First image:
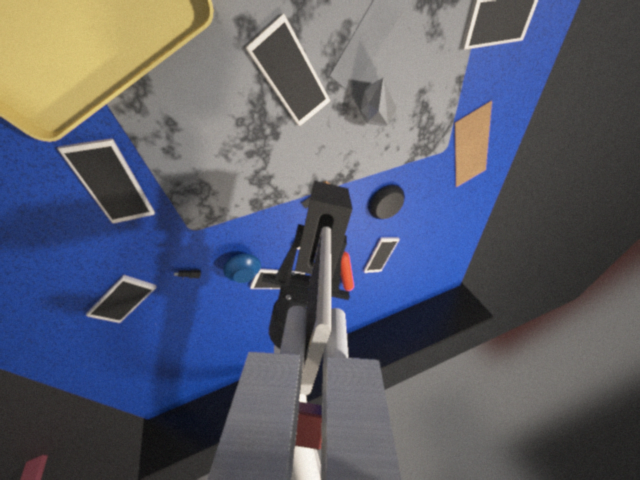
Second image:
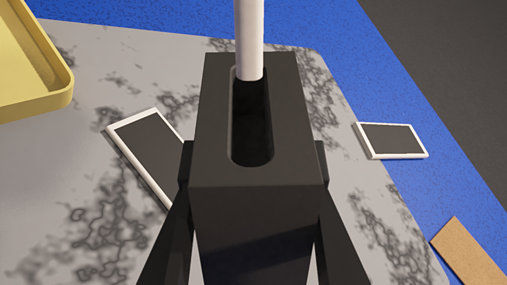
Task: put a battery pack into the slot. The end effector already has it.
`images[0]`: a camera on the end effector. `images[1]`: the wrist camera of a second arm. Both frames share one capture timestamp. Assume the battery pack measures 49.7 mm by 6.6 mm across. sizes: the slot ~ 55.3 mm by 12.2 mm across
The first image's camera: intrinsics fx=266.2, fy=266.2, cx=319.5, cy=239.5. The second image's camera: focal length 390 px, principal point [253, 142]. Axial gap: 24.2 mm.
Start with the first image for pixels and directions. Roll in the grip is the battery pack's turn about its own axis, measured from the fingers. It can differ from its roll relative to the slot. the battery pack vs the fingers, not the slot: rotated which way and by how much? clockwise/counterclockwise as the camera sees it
clockwise, 10°
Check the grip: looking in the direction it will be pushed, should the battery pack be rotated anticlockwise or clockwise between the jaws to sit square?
It should be rotated anticlockwise between the jaws.
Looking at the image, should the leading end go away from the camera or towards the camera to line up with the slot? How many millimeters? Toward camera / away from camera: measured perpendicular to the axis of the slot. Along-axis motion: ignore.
away, 2.2 mm
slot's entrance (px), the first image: [320, 242]
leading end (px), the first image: [319, 254]
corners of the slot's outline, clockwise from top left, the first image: [320, 212], [334, 216], [320, 269], [307, 267]
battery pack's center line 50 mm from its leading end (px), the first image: [317, 296]
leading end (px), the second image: [247, 34]
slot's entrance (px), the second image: [249, 106]
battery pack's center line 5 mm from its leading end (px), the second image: [247, 17]
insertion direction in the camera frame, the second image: [0.00, 0.75, 0.66]
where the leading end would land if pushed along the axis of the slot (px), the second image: [248, 102]
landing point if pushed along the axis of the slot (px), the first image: [320, 240]
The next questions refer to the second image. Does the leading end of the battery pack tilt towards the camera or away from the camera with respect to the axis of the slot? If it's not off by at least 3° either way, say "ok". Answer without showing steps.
ok
